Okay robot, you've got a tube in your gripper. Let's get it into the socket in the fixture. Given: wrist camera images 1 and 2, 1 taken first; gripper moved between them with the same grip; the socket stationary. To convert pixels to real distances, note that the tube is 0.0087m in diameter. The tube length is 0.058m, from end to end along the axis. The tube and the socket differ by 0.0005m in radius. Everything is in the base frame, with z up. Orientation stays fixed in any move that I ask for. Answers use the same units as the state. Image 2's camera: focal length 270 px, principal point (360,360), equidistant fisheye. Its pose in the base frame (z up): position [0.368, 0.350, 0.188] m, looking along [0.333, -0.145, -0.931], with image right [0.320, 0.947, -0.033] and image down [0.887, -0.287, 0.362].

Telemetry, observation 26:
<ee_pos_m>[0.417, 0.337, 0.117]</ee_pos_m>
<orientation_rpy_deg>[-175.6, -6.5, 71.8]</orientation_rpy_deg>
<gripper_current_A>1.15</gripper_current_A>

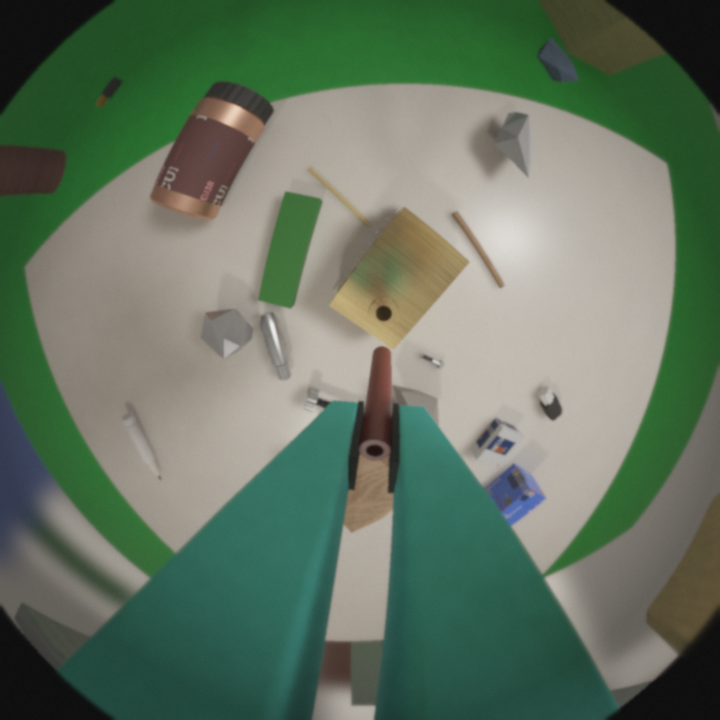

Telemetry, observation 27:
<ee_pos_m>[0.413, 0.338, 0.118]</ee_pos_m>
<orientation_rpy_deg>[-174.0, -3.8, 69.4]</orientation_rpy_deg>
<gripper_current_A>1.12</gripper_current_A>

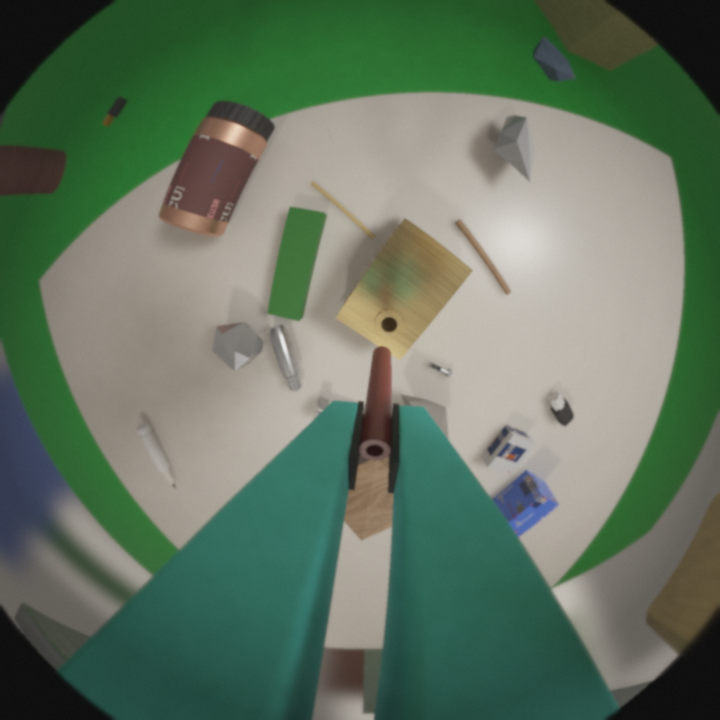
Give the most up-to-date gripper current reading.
1.12 A

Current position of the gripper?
[0.413, 0.338, 0.118]

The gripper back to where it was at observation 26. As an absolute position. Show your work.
Now at [0.413, 0.338, 0.118]
Move by [0.004, -0.001, -0.001]
x: 0.413 + 0.004 = 0.417
y: 0.338 - 0.001 = 0.337
z: 0.118 - 0.001 = 0.117
So: [0.417, 0.337, 0.117]
